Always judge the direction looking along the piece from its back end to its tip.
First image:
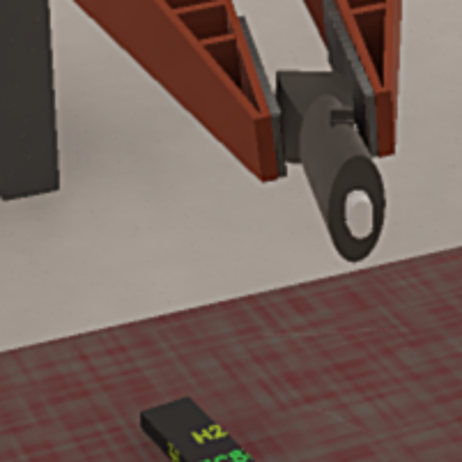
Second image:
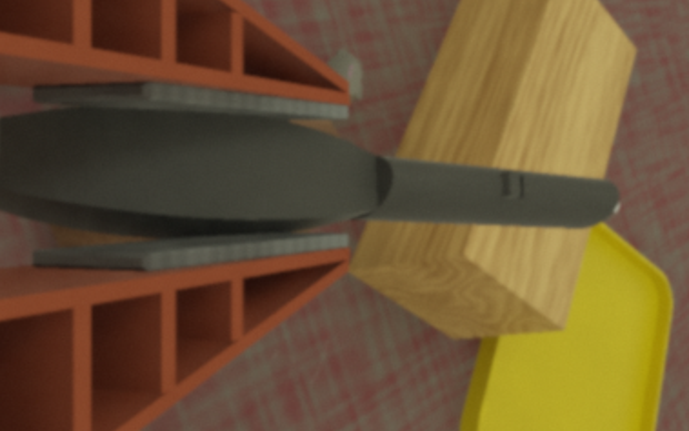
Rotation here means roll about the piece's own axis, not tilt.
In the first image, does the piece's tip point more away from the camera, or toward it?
toward
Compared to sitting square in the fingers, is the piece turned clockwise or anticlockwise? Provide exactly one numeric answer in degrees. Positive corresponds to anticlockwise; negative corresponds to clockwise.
13
